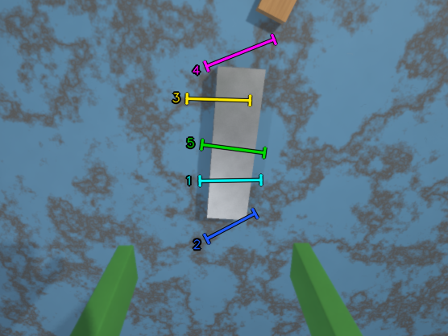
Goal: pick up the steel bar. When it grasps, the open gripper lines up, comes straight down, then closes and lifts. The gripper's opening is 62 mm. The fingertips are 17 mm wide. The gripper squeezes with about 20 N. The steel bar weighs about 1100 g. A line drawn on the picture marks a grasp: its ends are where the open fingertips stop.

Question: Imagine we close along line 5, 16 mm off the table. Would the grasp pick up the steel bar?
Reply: Yes.
